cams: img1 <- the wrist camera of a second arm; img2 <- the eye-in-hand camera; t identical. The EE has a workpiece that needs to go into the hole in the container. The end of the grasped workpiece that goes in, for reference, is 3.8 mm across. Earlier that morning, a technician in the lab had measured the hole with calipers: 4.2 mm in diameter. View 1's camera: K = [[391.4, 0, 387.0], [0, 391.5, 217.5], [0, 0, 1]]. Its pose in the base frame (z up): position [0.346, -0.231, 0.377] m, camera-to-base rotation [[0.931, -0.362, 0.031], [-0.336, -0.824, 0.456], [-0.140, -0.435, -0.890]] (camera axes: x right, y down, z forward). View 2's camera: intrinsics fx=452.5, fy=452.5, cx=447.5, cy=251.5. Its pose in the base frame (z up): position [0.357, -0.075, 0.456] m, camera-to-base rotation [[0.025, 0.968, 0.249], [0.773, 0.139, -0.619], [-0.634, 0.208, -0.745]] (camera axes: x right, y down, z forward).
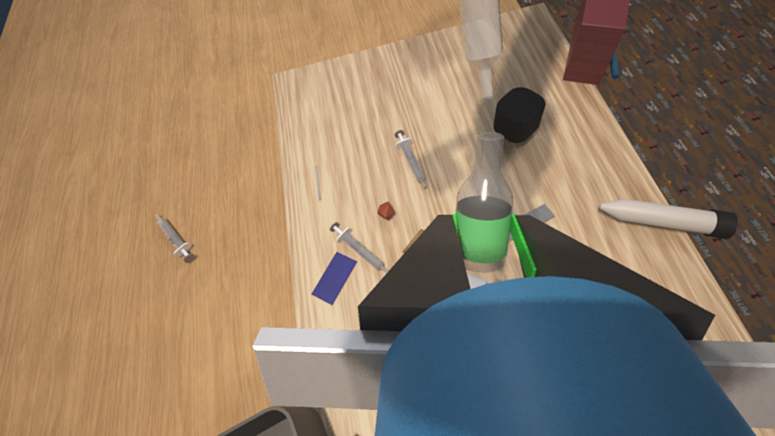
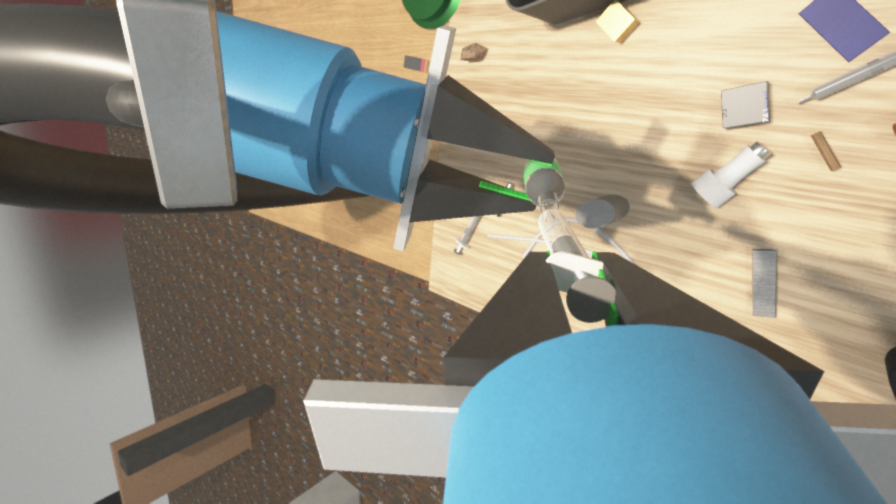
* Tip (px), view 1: (488, 98)
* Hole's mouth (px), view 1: (490, 135)
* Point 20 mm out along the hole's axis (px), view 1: (496, 66)
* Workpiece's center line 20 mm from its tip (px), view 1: (480, 22)
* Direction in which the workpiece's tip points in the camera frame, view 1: [0.21, 0.86, 0.46]
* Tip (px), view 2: (547, 213)
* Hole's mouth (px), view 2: (549, 207)
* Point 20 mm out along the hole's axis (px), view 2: (554, 228)
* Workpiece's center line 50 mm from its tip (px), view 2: (569, 256)
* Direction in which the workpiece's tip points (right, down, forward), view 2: [0.07, -0.34, 0.94]
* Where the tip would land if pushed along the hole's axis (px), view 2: (544, 201)
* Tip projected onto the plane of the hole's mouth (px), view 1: (484, 138)

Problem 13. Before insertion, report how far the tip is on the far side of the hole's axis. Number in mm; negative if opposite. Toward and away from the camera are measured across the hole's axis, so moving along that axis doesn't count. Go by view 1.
-3.2

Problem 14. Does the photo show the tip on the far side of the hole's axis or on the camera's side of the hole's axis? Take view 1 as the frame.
Camera's side

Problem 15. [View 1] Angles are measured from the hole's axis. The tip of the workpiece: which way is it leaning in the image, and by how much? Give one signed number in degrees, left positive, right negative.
-10.0°

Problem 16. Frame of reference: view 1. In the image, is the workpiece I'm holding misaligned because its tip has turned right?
Yes

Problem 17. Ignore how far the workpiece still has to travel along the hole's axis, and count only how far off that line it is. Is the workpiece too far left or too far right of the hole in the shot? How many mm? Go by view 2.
Left, 1.5 mm

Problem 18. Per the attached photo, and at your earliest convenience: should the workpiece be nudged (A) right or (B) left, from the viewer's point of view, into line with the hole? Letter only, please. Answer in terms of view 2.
A
